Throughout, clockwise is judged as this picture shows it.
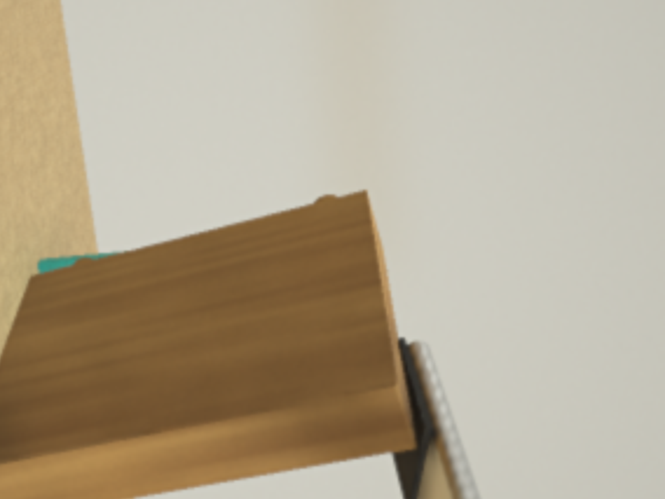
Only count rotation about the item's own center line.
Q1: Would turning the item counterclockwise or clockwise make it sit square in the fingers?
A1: clockwise
